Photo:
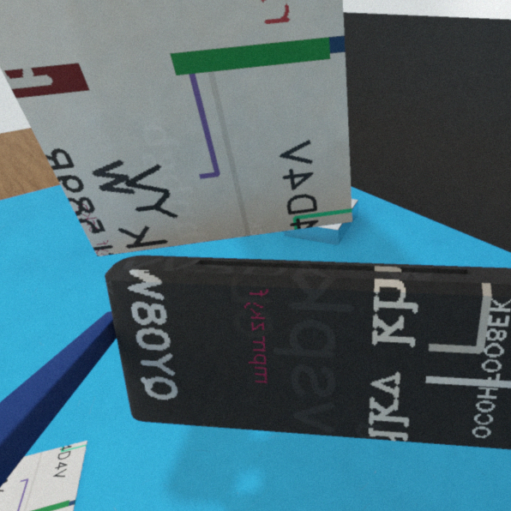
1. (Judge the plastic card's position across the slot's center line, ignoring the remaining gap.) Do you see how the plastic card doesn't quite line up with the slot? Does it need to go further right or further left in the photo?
It needs to go further right.
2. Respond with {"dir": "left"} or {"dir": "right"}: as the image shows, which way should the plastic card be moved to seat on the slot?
{"dir": "right"}
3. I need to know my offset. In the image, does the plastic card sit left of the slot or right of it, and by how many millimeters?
Left of it, 21 mm
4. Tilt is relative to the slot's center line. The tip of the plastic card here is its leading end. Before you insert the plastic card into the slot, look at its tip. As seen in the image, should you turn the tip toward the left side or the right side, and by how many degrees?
The left side, 6 degrees
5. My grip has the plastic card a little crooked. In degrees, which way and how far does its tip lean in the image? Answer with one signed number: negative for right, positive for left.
-6°
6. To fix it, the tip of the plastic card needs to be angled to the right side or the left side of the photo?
It needs to be angled to the left side.
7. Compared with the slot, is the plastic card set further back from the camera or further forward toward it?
Further back
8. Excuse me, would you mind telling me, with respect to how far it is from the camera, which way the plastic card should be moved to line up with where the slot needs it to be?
Nearer the camera
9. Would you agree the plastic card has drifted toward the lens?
No
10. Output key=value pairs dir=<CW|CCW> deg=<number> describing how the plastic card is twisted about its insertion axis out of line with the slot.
dir=CCW deg=13
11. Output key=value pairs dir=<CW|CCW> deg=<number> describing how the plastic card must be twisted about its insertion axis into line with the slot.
dir=CW deg=13
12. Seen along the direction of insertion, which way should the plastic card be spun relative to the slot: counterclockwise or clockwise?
It should be spun clockwise.
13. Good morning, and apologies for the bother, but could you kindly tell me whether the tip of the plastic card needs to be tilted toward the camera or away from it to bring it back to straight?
Toward
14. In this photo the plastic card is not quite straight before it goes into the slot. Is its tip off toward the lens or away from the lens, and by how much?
Away from the lens, 18°
